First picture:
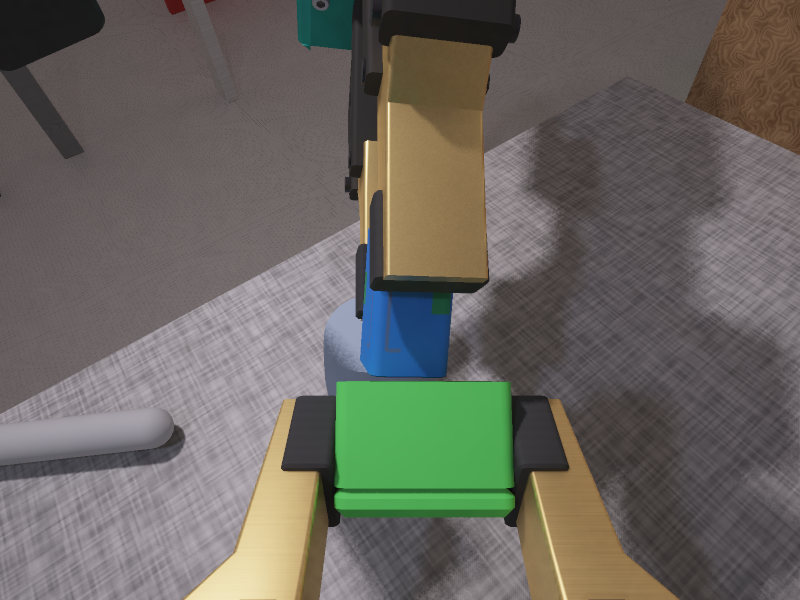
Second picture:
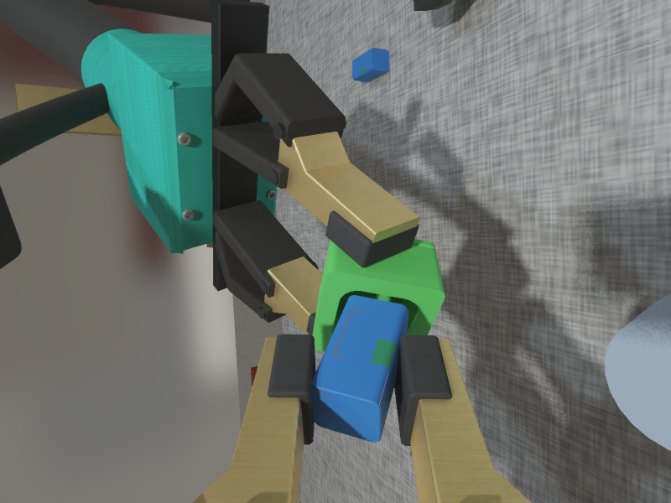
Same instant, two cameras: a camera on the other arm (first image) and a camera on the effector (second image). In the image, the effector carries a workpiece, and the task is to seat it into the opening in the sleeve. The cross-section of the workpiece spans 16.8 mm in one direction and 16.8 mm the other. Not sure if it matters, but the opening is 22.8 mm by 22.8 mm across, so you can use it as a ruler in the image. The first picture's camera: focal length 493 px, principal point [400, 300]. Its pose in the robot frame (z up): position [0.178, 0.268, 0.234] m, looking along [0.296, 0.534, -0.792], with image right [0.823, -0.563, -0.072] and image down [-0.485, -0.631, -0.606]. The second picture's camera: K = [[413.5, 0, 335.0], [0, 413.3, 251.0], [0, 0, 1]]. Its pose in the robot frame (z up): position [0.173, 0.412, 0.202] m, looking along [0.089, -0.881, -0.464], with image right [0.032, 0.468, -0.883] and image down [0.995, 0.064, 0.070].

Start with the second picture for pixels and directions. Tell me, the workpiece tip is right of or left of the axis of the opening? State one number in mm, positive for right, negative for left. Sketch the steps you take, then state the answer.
Tip at [377, 320], opening at [373, 322]
Gap along the axis ≈ 2.9 mm
Pushed straight in, it lands at [377, 312]
Its miss has a component of 4.1 px right
Scale that way ≈ 3.47 px/mm
Offset = 4.1 / 3.47 = 1.2 mm
So: 1.2
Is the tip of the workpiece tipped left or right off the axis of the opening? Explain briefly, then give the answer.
Tip at [377, 320]
30 mm back along its center line: [345, 414]
If it were straight, that would be at [379, 418]
The difference has a component of 34.2 px left
At about 4.45 px/mm, that's 34.2 / 4.45 = 7.7 mm
Its tail end leans asin(7.7 / 30) = 15° that way, so its tip points right
So: right
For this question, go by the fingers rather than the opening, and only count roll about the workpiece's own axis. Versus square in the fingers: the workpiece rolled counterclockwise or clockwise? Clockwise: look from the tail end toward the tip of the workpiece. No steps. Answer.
counterclockwise
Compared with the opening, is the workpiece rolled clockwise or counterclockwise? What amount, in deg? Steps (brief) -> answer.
Across its tip, its midline runs from [349, 314] to [407, 326]
Matched to the opening, that would run from [349, 309] to [406, 331]
So it's rolled about 13° counterclockwise
So: 13 deg counterclockwise
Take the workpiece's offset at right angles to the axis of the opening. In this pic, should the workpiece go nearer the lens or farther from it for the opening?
Farther
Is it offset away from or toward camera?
Toward
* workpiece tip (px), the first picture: [401, 368]
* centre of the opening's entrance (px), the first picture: [420, 381]
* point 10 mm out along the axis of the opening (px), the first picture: [420, 335]
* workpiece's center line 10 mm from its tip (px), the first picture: [404, 323]
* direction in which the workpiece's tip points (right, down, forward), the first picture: [-0.07, 0.99, 0.09]
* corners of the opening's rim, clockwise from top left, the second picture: [342, 287], [423, 302], [401, 353], [329, 341]
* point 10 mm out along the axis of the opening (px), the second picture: [373, 349]
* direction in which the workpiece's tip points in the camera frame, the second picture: [0.32, -0.59, 0.74]
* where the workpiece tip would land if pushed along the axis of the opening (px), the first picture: [401, 381]
